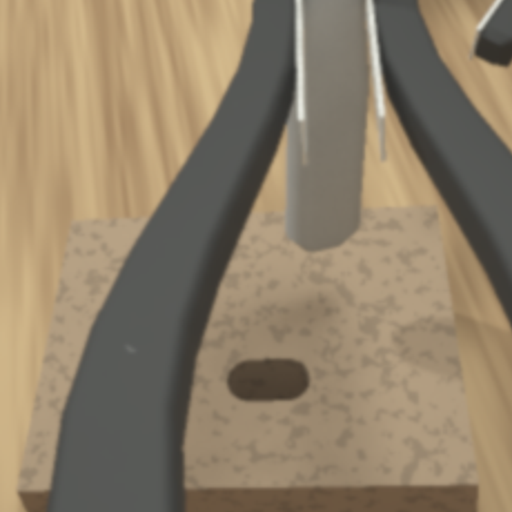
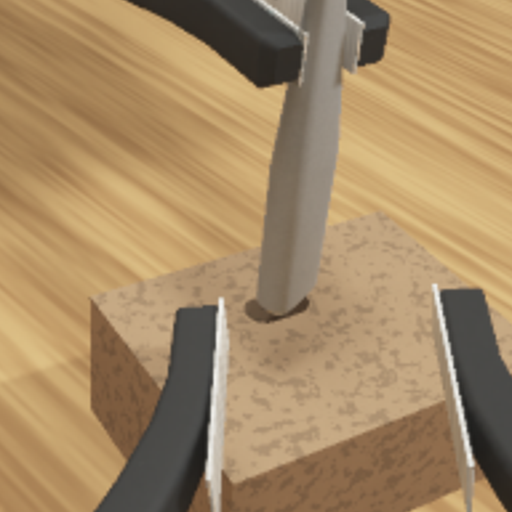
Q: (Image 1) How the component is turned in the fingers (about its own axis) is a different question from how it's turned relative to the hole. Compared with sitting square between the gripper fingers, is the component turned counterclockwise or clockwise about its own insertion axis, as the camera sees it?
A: Counterclockwise
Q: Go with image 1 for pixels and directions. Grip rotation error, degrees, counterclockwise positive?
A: +20°
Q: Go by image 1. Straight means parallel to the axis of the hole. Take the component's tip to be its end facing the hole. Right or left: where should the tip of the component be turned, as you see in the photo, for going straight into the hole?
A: right
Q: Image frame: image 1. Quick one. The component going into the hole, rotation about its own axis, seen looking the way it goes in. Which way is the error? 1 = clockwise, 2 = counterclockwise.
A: 2
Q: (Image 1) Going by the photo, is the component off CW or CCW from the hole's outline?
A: It's off 19° CCW.
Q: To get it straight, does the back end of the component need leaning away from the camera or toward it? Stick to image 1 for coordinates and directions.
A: Toward the camera
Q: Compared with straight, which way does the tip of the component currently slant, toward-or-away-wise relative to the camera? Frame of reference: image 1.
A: Toward the camera
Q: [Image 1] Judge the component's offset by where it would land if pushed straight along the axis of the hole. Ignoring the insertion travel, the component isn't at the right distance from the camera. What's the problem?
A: It's too far from the camera.
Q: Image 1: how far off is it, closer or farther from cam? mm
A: farther, 16.9 mm
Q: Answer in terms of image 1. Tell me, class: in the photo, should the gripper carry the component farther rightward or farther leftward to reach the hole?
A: It should carry it farther leftward.
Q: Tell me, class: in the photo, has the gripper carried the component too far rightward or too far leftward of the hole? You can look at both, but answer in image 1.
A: It has carried it too far rightward.
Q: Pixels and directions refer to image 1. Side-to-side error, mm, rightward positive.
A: 13.6 mm
